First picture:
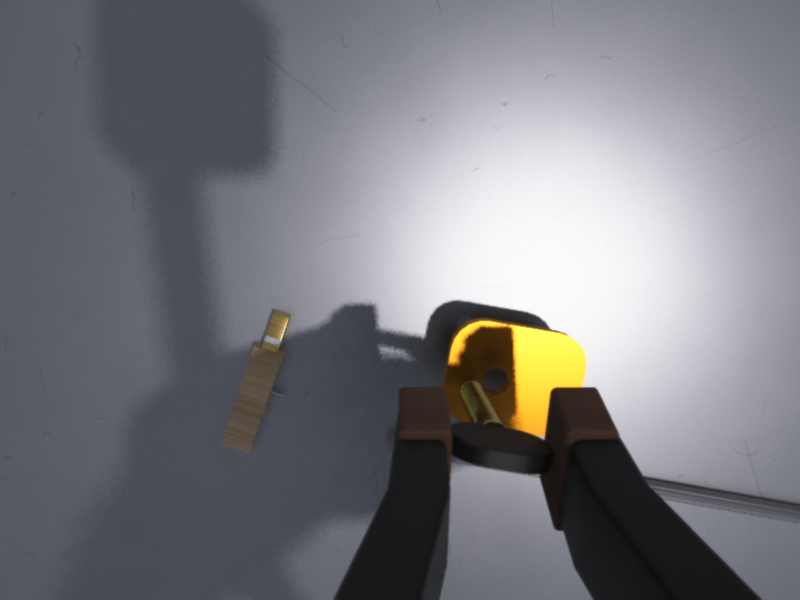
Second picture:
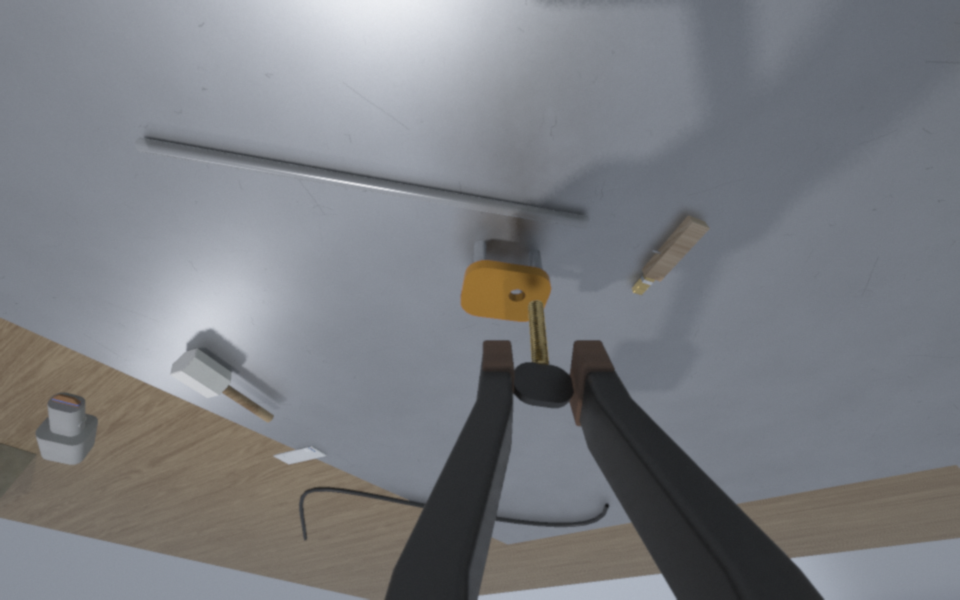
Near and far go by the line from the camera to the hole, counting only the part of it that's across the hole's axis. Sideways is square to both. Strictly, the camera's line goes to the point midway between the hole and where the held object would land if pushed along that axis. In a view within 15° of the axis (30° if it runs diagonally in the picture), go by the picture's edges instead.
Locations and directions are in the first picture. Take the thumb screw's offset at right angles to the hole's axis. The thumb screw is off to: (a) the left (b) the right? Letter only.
a
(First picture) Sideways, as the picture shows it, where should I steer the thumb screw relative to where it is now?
Further right
